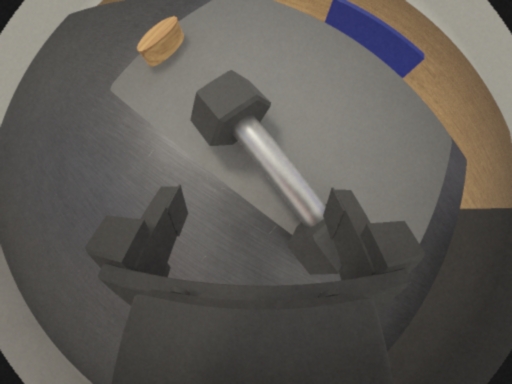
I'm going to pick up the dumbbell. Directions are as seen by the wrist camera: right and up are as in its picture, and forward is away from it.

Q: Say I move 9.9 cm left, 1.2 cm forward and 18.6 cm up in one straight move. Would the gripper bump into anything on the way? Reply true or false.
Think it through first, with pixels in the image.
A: Path of the gripper's tip: [255, 201] to [155, 6]
Height above the table: 9.2 cm to 9.2 cm
Nothing is in the way.
Answer: false
